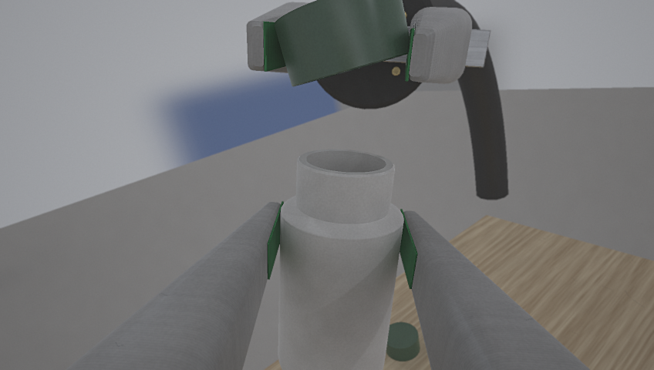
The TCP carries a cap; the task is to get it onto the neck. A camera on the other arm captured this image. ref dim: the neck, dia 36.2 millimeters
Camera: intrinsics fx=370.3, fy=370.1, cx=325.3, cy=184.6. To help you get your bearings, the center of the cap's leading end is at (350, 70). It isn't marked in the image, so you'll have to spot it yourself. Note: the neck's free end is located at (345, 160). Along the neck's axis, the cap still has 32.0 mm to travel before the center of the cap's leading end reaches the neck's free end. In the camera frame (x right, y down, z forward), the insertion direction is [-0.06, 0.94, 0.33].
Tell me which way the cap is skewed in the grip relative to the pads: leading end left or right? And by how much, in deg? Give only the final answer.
19° right
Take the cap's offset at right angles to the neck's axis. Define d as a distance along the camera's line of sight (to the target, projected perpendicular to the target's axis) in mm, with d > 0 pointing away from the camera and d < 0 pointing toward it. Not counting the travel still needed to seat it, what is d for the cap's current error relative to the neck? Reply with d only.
-3.9
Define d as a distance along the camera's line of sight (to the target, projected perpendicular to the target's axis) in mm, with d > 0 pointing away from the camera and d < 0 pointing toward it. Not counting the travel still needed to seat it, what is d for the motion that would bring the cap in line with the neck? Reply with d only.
3.9
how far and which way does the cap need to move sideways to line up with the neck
0.6 mm right
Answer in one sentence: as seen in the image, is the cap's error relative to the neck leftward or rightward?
Its error is leftward.
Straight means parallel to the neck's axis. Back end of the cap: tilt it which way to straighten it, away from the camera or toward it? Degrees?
Toward the camera, 2°
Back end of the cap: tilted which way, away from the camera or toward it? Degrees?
Away from the camera, 2°
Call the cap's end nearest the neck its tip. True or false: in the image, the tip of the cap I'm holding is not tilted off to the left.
True
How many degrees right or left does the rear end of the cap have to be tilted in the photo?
19° right.
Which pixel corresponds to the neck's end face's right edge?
(392, 163)
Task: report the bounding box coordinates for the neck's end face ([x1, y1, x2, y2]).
[299, 149, 393, 174]
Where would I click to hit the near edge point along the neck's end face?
(344, 174)
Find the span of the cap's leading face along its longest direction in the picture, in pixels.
125
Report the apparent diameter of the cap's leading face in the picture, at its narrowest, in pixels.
2
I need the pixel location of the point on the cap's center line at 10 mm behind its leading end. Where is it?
(343, 39)
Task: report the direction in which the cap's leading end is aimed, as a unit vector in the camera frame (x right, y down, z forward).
[0.26, 0.93, 0.26]
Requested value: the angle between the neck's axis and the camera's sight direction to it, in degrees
75
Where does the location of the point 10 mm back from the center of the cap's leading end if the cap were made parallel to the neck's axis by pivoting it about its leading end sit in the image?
(353, 37)
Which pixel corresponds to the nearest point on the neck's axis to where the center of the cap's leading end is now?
(352, 70)
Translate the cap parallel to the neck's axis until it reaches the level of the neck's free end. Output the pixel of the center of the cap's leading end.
(344, 163)
